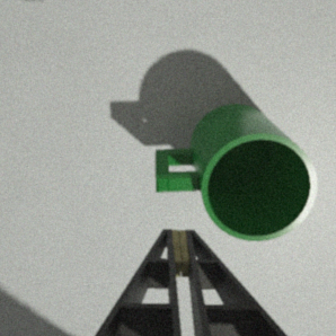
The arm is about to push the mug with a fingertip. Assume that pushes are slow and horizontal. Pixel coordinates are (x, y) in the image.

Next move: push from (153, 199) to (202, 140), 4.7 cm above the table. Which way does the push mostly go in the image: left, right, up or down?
up

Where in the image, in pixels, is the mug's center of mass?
(233, 162)

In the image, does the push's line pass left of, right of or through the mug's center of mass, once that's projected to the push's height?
Left of it

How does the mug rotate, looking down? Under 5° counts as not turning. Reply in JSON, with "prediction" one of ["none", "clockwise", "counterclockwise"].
{"prediction": "clockwise"}
